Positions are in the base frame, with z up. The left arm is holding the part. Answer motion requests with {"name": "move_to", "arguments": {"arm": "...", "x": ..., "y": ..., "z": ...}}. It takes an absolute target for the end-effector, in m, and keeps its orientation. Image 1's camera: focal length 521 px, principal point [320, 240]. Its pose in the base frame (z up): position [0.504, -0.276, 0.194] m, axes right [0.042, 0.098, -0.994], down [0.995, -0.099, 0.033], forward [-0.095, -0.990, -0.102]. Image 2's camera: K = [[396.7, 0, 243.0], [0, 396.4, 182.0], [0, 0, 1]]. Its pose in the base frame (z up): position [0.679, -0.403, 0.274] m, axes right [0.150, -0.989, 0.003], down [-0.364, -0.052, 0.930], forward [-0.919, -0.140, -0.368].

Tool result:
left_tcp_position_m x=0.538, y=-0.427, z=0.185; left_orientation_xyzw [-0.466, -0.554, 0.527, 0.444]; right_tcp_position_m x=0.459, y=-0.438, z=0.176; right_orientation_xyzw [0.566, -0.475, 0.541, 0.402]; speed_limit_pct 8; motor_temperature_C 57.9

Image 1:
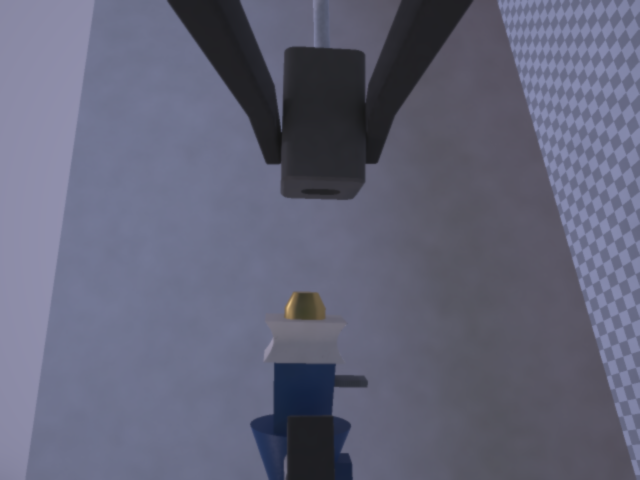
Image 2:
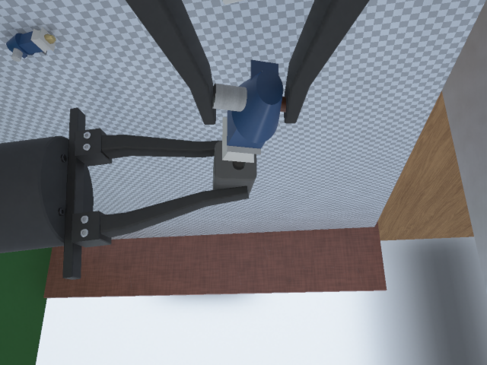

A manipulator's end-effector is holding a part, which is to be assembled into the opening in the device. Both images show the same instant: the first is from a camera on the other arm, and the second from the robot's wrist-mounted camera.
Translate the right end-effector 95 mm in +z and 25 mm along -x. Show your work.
Now at x=0.459, y=-0.438, z=0.176
Move by x=-0.025, y=0.000, z=0.095
x: 0.459 - 0.025 = 0.434
y: -0.438 + 0.000 = -0.438
z: 0.176 + 0.095 = 0.271
=> {"name": "move_to", "arguments": {"arm": "right", "x": 0.434, "y": -0.438, "z": 0.271}}
